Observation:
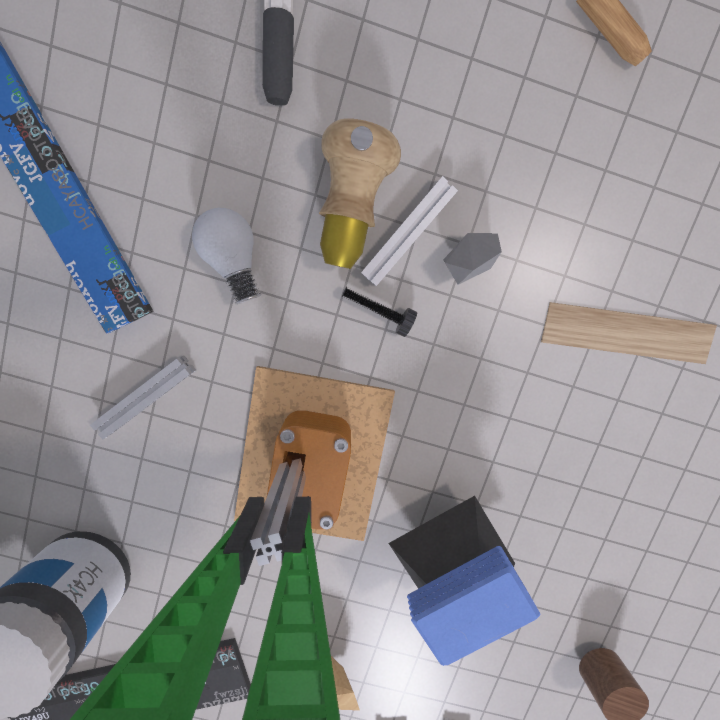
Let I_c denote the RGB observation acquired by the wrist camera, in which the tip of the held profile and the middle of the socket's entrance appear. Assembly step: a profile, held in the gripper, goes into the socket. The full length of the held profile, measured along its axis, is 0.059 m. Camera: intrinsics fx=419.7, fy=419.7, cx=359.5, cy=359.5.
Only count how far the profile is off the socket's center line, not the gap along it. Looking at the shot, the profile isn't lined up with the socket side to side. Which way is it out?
Right

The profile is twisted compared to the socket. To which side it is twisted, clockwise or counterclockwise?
Counterclockwise

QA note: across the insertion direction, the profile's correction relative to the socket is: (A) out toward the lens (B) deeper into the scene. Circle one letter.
A

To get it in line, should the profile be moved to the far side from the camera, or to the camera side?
To the camera side, 1.0 mm.

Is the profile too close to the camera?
No.

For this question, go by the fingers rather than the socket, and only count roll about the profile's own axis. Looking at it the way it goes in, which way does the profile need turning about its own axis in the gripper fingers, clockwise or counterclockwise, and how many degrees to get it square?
15° clockwise

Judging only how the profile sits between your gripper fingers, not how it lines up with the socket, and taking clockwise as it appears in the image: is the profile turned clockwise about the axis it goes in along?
No
